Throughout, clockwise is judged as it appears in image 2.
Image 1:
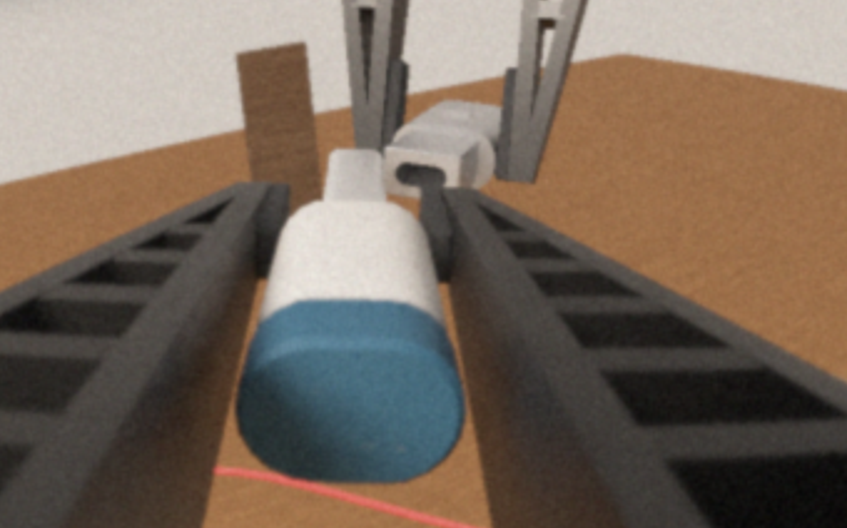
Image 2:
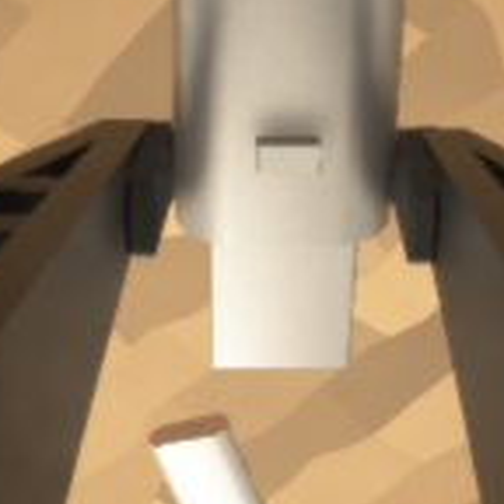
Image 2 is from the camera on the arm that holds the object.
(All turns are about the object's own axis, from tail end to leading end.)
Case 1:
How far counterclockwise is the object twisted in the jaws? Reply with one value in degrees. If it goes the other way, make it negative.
3
